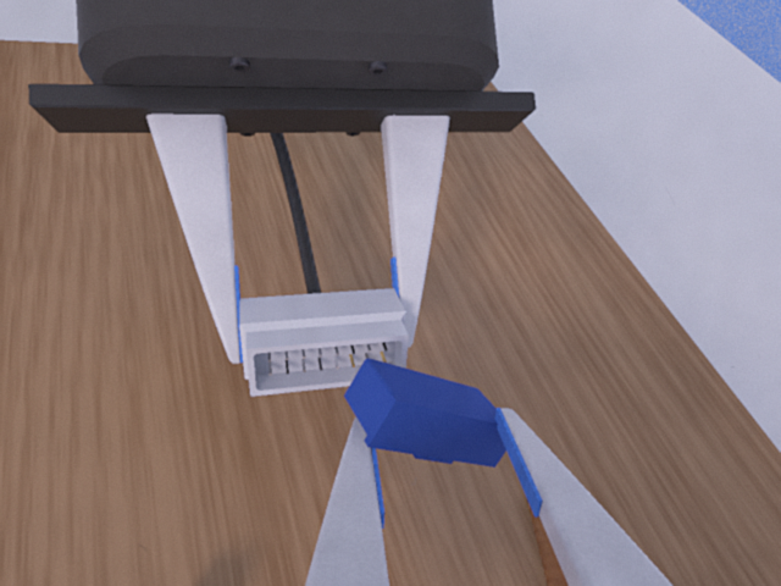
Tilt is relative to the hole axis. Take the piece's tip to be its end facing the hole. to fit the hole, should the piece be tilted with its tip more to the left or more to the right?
right
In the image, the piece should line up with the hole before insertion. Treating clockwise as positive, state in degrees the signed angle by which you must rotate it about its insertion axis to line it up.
-30°
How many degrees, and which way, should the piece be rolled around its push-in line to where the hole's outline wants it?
30° counterclockwise.
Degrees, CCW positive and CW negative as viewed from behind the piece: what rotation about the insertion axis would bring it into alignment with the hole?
30°
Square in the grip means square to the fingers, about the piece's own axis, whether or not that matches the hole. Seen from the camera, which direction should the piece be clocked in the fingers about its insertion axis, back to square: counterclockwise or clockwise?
counterclockwise
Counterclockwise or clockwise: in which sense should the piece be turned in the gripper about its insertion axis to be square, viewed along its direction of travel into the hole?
Counterclockwise
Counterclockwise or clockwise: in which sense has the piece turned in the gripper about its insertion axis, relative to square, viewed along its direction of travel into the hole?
Clockwise
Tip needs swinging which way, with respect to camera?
Away from the camera.
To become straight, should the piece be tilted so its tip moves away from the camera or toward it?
It should be tilted so its tip moves away from the camera.
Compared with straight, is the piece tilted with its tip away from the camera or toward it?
It's tilted with its tip toward the camera.
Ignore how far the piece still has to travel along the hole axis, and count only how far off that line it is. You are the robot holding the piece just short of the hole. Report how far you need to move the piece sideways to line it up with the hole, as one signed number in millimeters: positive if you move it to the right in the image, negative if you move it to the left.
-17.8 mm
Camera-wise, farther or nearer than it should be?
Farther
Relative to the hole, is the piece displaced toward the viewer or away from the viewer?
Away from the viewer
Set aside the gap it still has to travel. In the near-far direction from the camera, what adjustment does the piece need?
Move it nearer the camera.
